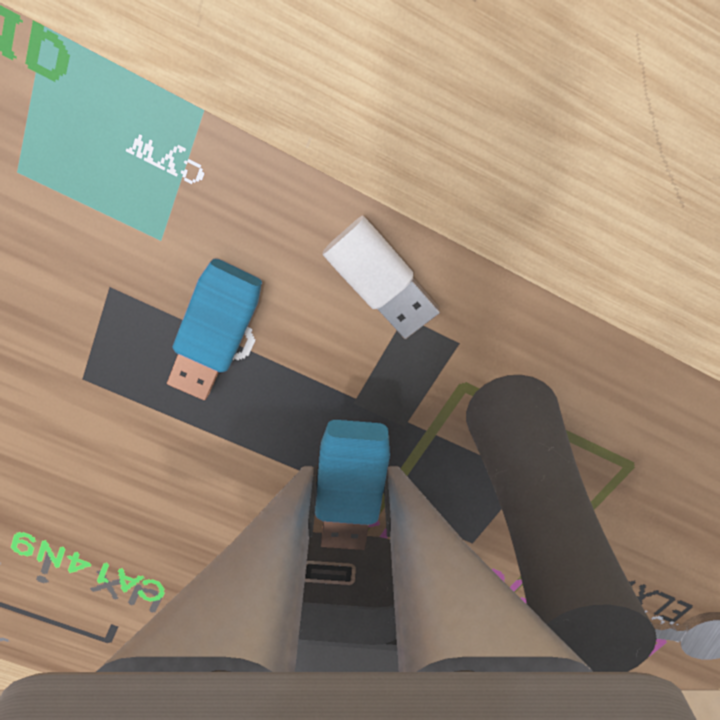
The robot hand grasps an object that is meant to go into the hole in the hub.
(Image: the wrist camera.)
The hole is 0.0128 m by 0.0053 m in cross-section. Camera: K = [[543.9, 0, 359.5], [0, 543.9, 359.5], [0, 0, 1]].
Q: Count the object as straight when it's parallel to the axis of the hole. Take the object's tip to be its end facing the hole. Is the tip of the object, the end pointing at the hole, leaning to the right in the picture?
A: No

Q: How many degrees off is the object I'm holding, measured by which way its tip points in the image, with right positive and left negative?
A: -3°

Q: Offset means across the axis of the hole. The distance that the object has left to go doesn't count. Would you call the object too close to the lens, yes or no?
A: No

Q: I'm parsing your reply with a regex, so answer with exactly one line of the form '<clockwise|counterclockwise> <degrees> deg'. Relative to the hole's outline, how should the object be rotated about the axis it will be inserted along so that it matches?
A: clockwise 3 deg

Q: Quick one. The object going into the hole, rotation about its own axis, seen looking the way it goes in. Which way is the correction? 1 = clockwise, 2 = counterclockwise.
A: 1

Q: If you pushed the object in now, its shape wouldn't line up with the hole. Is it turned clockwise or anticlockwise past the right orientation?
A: It's turned anticlockwise past it.

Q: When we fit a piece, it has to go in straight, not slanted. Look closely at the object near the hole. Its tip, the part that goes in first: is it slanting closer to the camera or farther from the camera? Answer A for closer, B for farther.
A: B

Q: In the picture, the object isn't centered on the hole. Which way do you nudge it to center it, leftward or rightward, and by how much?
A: Leftward, 3.7 mm

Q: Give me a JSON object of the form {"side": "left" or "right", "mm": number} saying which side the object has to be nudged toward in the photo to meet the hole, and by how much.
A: {"side": "left", "mm": 3.7}
